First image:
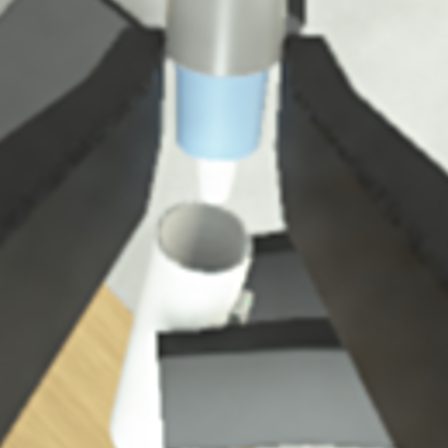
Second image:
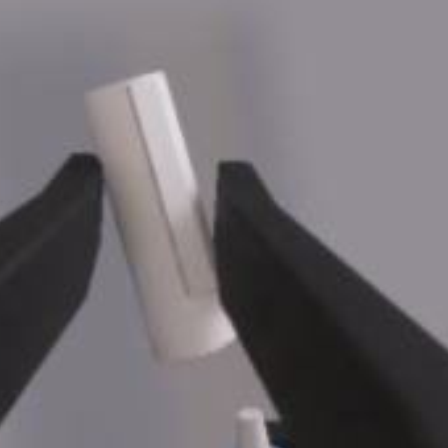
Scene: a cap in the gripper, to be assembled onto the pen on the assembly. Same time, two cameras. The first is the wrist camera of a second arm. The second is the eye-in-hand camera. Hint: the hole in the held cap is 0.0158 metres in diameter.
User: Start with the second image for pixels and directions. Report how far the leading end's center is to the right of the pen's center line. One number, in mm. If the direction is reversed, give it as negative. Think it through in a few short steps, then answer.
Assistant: Leading end at [196, 344], pen at [250, 413]
Gap along the axis ≈ 14.9 mm
Pushed straight on, it lands at [202, 417]
Its miss has a component of 47.3 px left
Scale that way ≈ 4.99 px/mm
Offset = 47.3 / 4.99 = 9.5 mm
Final answer: -9.5
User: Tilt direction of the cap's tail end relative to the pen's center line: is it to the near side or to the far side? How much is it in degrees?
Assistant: 7° to the far side
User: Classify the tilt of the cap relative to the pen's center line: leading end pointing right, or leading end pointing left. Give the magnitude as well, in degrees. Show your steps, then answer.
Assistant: Leading end at [196, 344]
50 mm back along its center line: [127, 104]
If it were straight, that would be at [176, 95]
The difference has a component of 51.0 px left
At about 4.98 px/mm, that's 51.0 / 4.98 = 10.2 mm
Its tail end leans asin(10.2 / 50) = 12° that way, so its leading end points right
Final answer: 12° right
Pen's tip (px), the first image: [214, 194]
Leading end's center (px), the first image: [204, 236]
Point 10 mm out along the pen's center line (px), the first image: [211, 246]
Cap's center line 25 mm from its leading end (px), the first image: [179, 329]
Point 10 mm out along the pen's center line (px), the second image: [246, 364]
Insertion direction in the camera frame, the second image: [0.08, 1.00, 0.04]
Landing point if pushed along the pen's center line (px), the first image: [208, 163]
